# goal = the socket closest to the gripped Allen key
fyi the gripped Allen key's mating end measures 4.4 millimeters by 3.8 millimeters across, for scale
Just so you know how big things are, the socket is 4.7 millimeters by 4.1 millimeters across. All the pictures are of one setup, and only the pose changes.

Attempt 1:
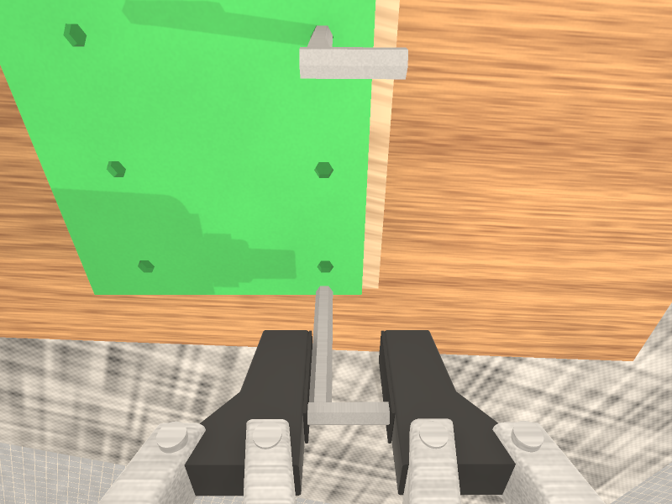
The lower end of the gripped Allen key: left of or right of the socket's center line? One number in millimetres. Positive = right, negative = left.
0.0
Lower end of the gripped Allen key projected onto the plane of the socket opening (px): [325, 266]
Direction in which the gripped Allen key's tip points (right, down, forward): [-0.01, -0.55, 0.83]
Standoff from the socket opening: 10.9 mm

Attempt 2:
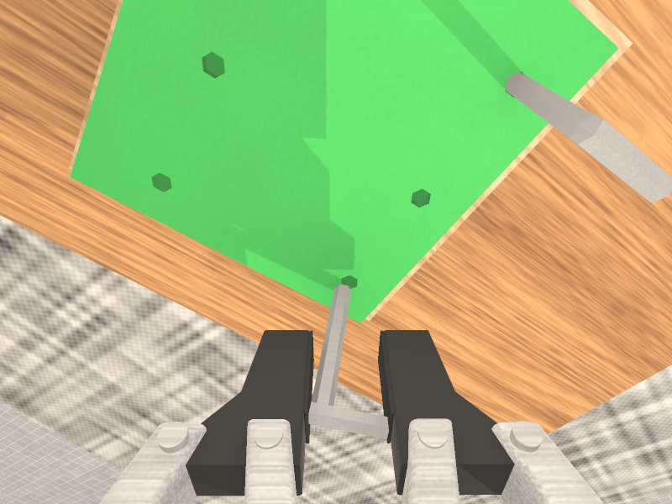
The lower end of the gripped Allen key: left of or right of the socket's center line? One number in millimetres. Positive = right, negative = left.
-1.6
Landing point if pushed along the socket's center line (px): [343, 287]
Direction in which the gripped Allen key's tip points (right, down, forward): [0.12, -0.58, 0.81]
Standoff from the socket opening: 0.8 mm

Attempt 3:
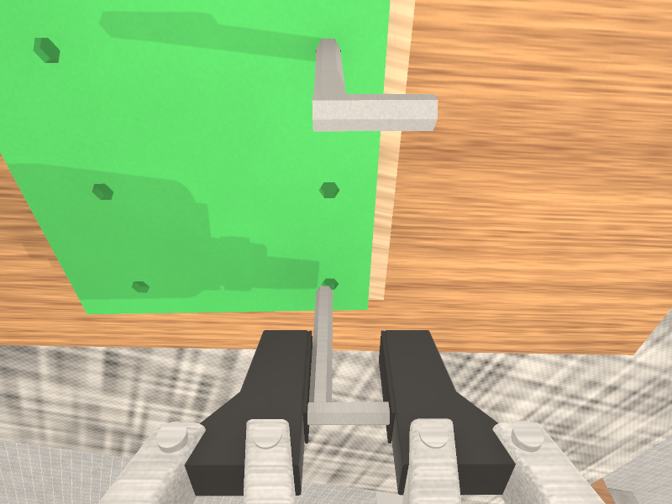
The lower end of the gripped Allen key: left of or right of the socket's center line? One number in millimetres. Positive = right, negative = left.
-1.5
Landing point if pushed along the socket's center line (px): [324, 281]
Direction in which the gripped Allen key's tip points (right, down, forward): [-0.01, -0.55, 0.83]
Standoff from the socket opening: 3.8 mm

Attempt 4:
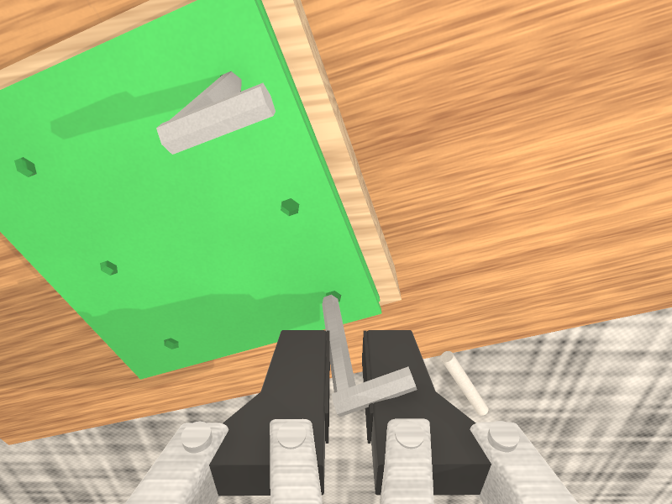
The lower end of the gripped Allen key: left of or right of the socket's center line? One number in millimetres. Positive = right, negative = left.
-0.9
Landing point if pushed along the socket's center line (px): [329, 295]
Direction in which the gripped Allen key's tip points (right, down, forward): [-0.11, -0.40, 0.91]
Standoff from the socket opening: 2.3 mm

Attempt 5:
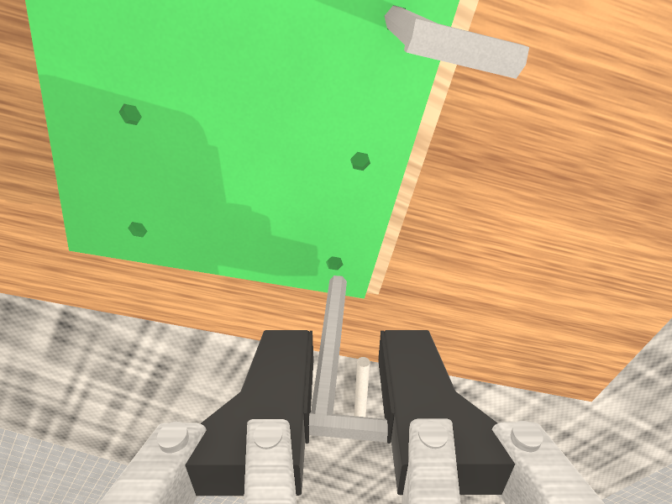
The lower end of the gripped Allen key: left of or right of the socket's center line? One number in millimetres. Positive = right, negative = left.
+0.9
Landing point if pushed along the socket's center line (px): [338, 265]
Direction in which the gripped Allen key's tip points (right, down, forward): [0.09, -0.72, 0.69]
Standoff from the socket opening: 6.2 mm

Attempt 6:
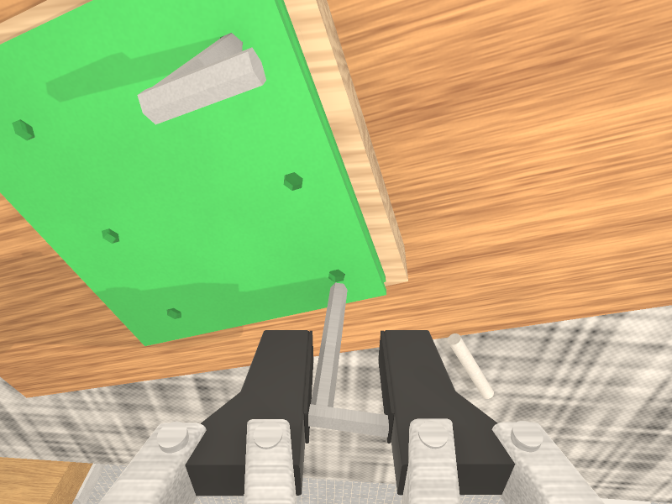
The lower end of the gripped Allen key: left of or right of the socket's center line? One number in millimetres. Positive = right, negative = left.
+0.9
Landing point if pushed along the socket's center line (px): [339, 280]
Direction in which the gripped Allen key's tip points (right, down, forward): [0.10, -0.60, 0.79]
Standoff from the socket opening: 2.9 mm

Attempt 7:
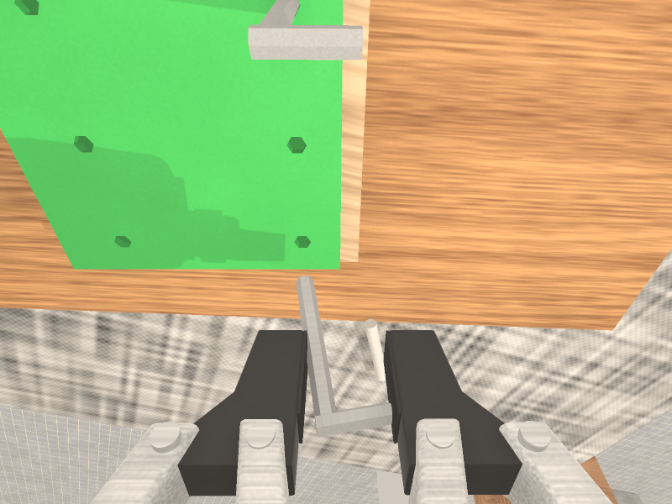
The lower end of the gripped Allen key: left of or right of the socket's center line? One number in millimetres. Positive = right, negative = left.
+1.4
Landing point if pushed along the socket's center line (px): [307, 242]
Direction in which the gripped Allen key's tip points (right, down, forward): [-0.18, -0.72, 0.67]
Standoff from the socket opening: 15.5 mm

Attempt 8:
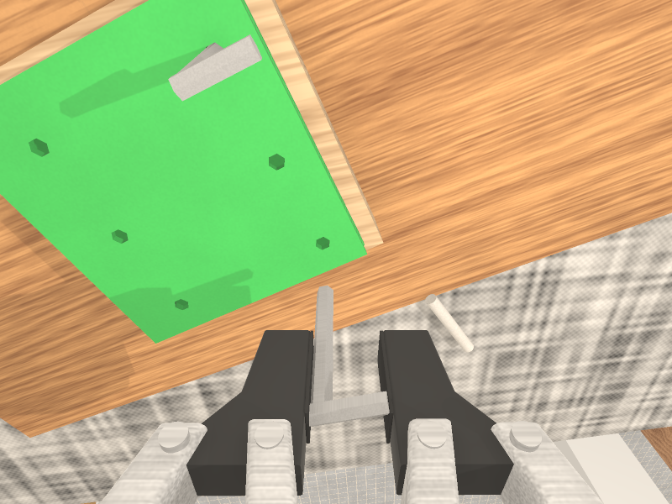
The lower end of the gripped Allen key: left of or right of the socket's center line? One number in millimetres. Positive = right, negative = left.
-0.9
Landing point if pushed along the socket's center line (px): [319, 245]
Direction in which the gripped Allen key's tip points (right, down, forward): [-0.01, -0.55, 0.83]
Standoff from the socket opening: 22.3 mm
